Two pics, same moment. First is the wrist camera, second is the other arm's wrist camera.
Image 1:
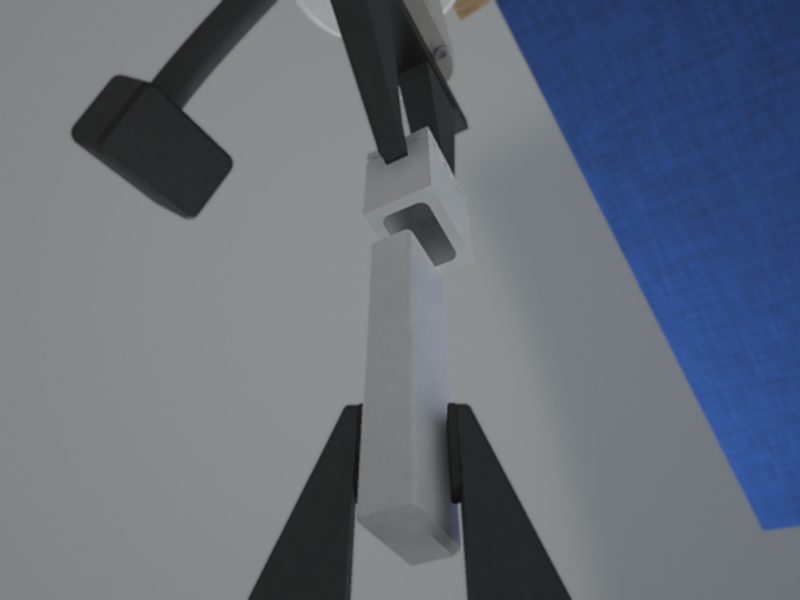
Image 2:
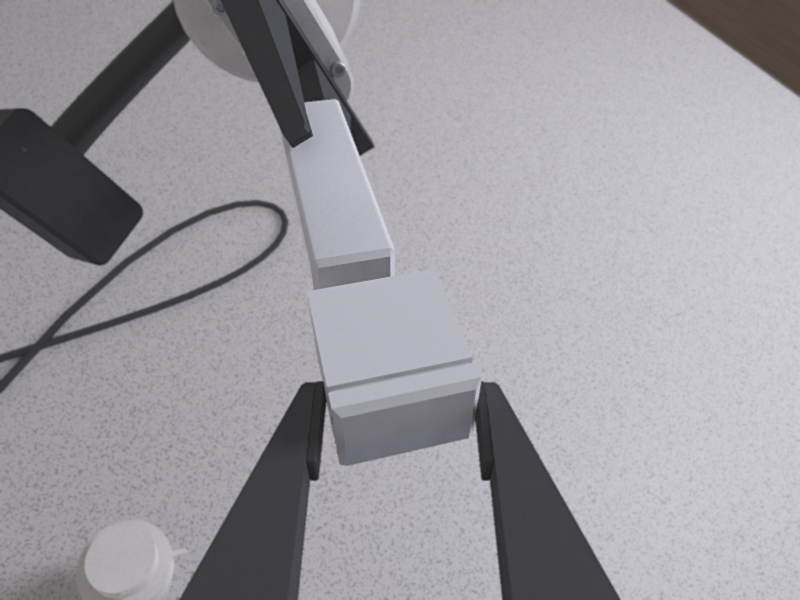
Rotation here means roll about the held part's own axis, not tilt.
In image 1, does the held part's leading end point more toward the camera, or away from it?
away

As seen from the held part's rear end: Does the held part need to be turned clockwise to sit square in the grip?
yes
